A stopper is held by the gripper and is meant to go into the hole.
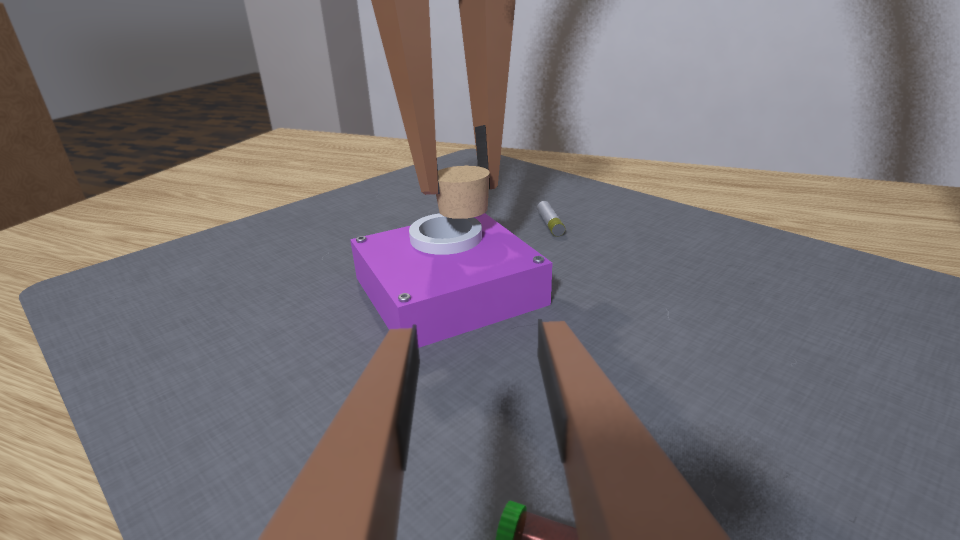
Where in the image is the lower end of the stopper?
(463, 209)
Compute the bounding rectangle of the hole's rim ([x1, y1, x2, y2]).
[418, 216, 471, 238]
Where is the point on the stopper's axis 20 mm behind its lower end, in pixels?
(461, 177)
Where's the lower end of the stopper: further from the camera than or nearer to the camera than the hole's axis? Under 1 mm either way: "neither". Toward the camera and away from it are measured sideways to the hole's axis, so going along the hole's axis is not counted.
further
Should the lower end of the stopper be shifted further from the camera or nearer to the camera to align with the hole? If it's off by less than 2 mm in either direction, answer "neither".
nearer
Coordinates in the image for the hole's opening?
(445, 227)
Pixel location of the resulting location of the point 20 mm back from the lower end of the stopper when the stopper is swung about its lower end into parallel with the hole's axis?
(461, 178)
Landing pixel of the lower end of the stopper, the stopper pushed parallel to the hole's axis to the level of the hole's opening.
(464, 222)
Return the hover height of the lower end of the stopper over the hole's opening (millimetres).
8.3 mm
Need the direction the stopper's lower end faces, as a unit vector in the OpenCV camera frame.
[0.05, 0.89, 0.45]
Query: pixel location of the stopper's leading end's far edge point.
(462, 201)
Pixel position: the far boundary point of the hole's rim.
(445, 216)
